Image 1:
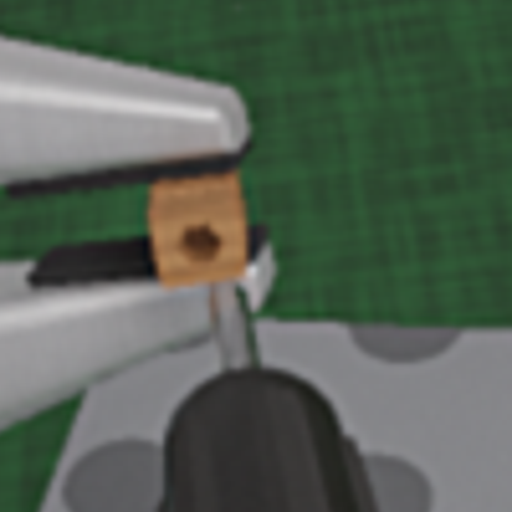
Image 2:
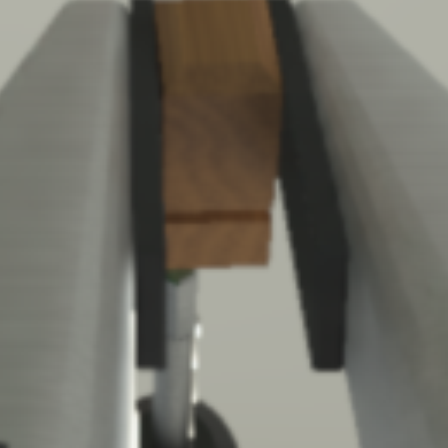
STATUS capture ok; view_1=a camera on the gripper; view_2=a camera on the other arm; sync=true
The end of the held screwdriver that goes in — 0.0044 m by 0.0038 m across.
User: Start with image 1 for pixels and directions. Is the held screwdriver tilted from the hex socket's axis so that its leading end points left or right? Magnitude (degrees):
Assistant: 3° left

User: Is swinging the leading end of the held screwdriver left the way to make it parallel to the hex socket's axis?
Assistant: No

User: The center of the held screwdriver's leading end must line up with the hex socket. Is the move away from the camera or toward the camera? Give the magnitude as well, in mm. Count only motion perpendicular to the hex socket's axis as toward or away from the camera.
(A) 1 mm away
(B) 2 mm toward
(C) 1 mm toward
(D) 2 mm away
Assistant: B

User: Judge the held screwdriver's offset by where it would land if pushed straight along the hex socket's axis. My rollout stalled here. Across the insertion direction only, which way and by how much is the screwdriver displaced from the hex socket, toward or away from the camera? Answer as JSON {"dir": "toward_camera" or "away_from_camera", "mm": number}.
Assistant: {"dir": "away_from_camera", "mm": 2}

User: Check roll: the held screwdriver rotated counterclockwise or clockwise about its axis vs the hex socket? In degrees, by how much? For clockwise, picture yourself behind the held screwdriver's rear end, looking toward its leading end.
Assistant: 4° counterclockwise
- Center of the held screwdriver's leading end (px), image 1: x=227, y=295
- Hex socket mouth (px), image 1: x=199, y=246
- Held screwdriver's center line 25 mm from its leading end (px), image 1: x=242, y=381
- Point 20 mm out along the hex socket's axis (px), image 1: x=197, y=305
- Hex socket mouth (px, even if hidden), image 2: x=209, y=215
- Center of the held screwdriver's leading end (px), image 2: x=178, y=263
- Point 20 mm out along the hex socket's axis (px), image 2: x=203, y=342
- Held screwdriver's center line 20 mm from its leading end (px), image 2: x=174, y=369
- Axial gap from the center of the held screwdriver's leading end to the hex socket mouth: 11 mm
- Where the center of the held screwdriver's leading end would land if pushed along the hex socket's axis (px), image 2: x=180, y=187
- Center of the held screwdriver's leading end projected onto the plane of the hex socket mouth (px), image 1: x=226, y=262

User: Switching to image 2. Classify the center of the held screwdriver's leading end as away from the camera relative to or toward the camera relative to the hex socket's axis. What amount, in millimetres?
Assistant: 3 mm away

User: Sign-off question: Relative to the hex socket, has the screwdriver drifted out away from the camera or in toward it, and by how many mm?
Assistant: Out away from the camera, 3 mm

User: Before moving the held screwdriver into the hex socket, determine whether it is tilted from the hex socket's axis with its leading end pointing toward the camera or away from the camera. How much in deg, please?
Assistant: 3° toward
